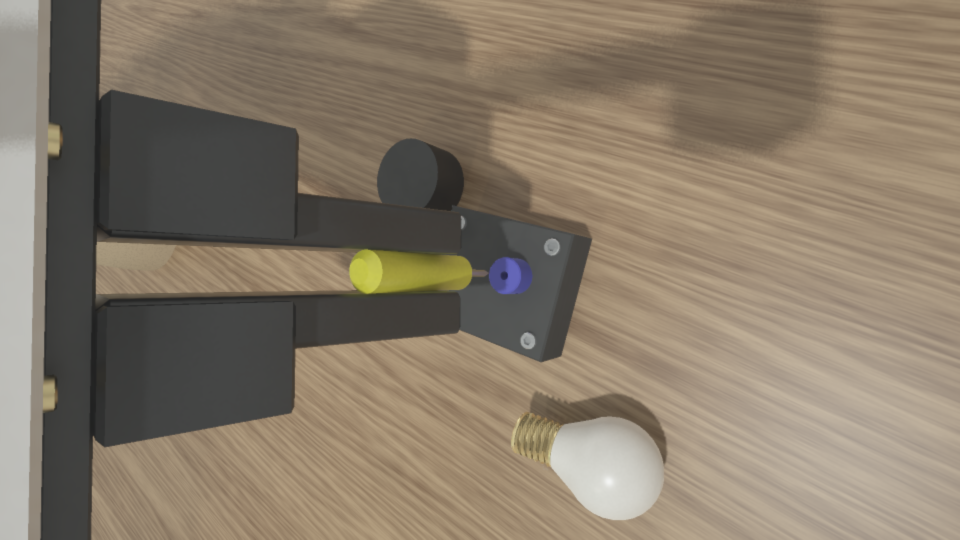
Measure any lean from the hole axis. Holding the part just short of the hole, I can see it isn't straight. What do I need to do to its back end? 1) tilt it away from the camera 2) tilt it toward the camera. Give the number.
1
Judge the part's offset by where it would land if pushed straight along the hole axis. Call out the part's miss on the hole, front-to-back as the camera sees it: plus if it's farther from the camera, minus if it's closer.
+3 mm
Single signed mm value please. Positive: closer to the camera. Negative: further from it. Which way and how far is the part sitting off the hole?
-3
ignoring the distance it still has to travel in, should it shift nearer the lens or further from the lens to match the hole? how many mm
nearer the lens, 3 mm
